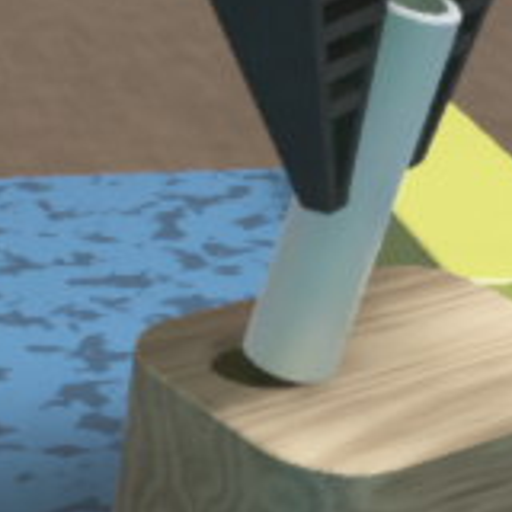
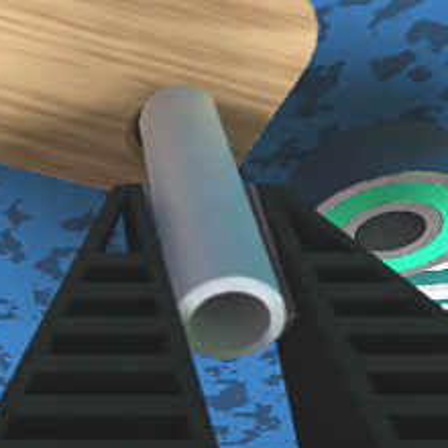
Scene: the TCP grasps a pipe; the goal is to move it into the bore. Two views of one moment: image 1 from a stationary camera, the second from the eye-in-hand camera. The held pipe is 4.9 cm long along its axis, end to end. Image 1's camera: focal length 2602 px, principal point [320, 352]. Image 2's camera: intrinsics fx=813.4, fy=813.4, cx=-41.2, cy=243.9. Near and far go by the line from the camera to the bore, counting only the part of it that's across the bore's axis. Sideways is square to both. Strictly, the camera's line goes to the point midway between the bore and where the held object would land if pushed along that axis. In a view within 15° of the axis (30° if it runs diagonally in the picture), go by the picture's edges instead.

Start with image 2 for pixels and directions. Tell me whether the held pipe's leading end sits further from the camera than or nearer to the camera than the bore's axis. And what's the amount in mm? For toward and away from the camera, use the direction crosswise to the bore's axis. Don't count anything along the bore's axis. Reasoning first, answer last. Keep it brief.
Image 2: tip at [177, 119], bore at [171, 131]
Image 1: tip at [288, 357], bore at [260, 361]
Let g be the gap along the axis, d the offset away from image 2's camera, and s the offset to the right in image 2
s ≈ 1.3 mm
In image 2 it looks -1.6 mm out along the axis: 0.61 g + 0.79 d - 0.01 s = -1.6
In image 1 it looks 1.1 mm out along the axis: 0.9 g + 0.06 d - 0.44 s = 1.1
Solving: g = 2.1 mm, d = -3.6 mm
Final answer: 3.6 mm nearer

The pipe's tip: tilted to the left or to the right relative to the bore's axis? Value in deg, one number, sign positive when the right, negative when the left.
0

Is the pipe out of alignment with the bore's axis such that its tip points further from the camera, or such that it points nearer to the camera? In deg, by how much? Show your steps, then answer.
If it were straight, the pipe would be seen about 37° from end-on
It's seen about 28° from end-on
Its rear end leans 37 - 28 = 9° nearer to the camera, so its tip points further from the camera
Final answer: 9° further
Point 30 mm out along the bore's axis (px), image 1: [293, 137]
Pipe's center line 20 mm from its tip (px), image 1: [338, 215]
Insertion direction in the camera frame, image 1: [-0.14, 0.89, 0.44]
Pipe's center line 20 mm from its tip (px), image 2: [194, 185]
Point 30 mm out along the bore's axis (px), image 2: [204, 263]
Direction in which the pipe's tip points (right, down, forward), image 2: [0.10, -0.58, 0.81]
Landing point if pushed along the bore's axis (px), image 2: [175, 111]
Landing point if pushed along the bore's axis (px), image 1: [286, 372]

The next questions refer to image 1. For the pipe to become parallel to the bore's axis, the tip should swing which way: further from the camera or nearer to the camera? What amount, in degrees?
1° nearer
